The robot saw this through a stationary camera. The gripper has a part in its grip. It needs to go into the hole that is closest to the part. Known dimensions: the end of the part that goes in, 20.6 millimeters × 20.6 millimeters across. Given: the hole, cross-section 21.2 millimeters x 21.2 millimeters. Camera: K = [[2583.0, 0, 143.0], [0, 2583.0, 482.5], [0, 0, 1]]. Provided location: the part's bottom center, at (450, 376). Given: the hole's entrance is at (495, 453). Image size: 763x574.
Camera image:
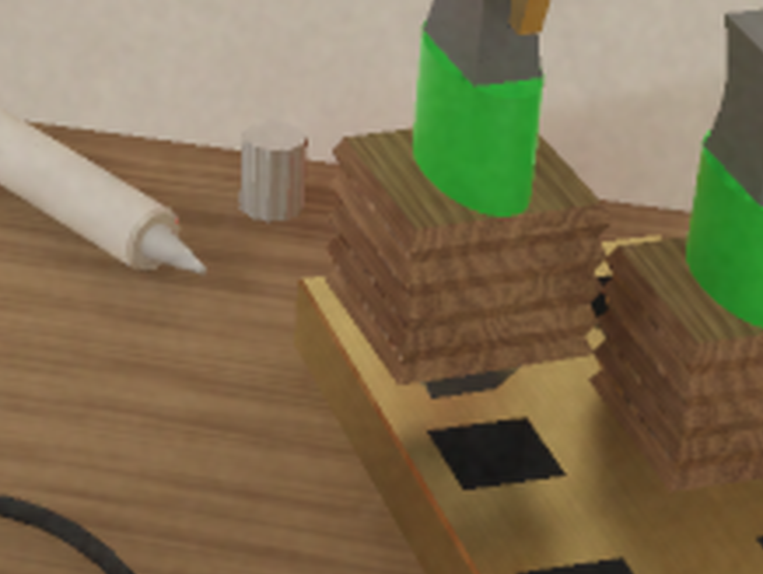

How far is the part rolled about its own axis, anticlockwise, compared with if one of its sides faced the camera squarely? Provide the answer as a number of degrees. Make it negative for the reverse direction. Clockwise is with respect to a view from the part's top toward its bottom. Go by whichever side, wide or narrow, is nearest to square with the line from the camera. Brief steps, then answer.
Across its bottom, its midline runs from (418, 381) to (482, 371)
Square to the camera, that would run from (416, 373) to (485, 379)
So it's rolled about 25° anticlockwise
Answer: +25

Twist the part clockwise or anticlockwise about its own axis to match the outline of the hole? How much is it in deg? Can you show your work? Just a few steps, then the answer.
Across its bottom, its midline runs from (418, 381) to (482, 371)
Matched to the hole, that would run from (418, 380) to (482, 372)
So it's rolled about 2° anticlockwise
Answer: 2 degrees clockwise

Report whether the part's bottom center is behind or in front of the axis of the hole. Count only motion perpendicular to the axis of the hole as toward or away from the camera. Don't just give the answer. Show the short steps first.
Bottom at (450, 376), hole at (495, 453)
Gap along the axis ≈ 8.3 mm
Pushed straight in, it lands at (447, 411)
Its miss has a component of 36.7 px away from the viewer
Scale that way ≈ 2.81 px/mm
Offset = 36.7 / 2.81 = 13.1 mm
Answer: behind
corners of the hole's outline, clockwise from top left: (425, 430), (526, 416), (567, 476), (463, 490)
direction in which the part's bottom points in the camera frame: [-0.01, 0.82, 0.57]
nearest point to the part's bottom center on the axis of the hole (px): (499, 417)
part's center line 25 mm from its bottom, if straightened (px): (461, 266)
